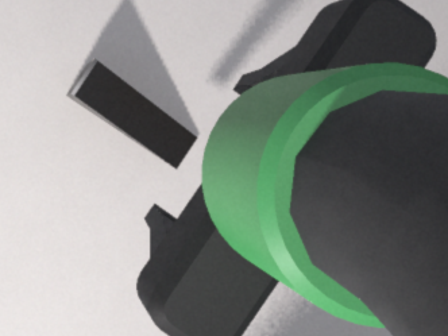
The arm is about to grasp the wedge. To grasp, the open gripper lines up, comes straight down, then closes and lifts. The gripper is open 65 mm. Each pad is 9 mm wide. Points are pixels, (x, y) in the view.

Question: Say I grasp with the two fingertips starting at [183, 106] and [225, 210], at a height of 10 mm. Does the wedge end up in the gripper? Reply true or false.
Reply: false
